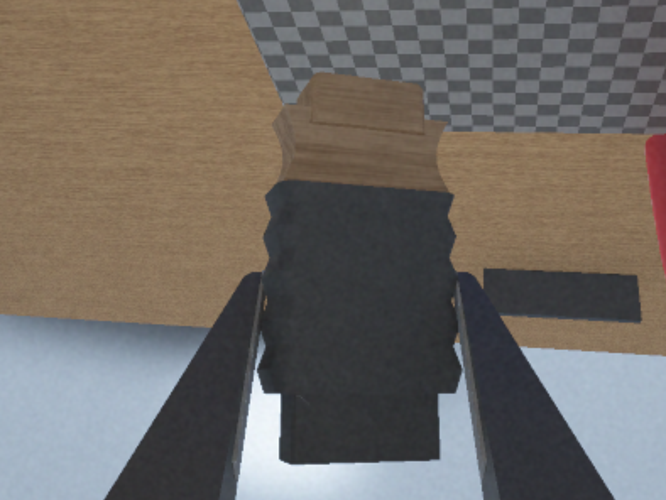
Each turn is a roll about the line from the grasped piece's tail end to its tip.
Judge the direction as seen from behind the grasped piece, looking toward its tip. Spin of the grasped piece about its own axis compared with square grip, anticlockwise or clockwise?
Clockwise
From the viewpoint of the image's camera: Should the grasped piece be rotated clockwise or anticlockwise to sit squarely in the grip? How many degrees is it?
18° anticlockwise
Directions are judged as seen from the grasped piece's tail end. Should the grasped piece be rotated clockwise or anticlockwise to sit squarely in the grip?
Anticlockwise
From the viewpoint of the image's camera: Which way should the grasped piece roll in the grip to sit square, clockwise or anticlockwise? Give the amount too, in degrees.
18° anticlockwise
